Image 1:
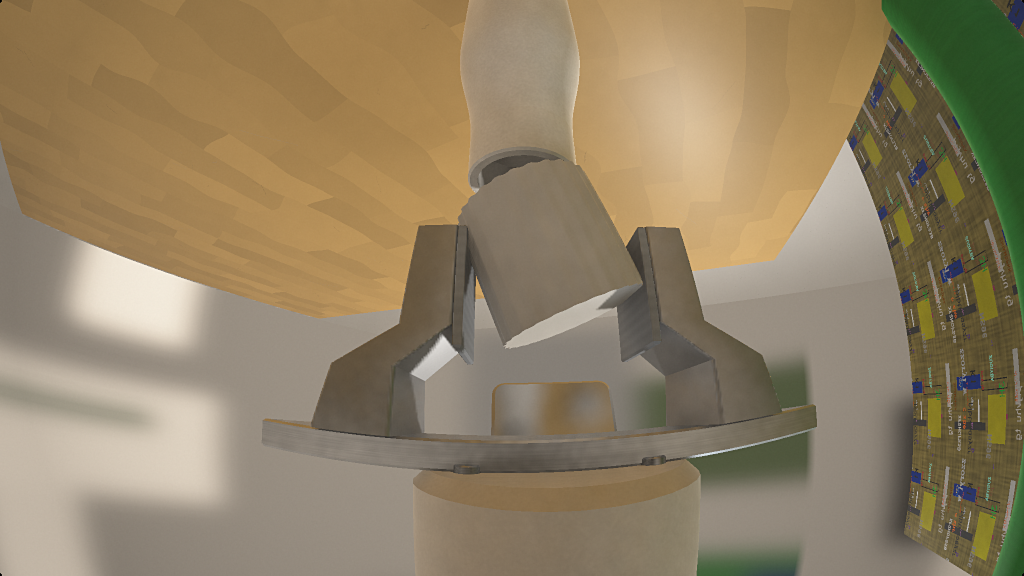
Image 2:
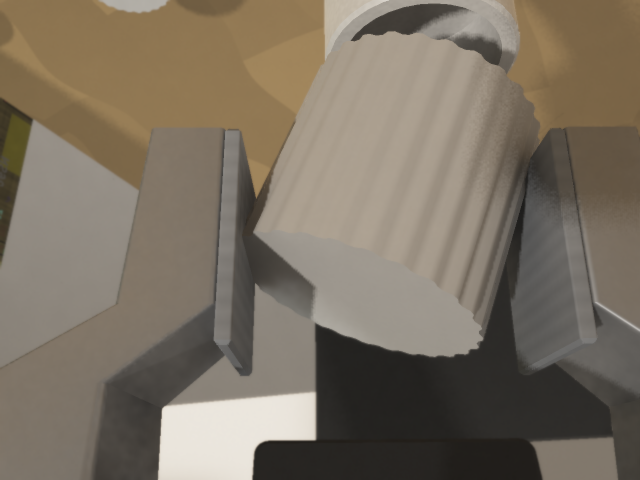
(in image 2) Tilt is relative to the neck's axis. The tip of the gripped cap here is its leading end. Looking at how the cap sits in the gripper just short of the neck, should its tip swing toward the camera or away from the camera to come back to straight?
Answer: Its tip should swing 5° toward the camera.
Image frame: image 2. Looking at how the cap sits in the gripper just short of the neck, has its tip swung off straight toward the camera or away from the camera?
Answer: Its tip has swung 5° away from the camera.
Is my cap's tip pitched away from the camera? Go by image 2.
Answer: Yes.
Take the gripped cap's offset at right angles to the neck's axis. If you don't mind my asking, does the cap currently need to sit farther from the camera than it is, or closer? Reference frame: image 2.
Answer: closer
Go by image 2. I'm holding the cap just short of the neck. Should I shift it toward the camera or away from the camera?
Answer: I should shift it toward the camera.
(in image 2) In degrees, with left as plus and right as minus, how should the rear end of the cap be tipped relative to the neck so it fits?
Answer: -21°
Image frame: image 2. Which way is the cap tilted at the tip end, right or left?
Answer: Right
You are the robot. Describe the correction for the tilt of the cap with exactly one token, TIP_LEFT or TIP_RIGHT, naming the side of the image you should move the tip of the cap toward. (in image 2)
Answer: TIP_LEFT
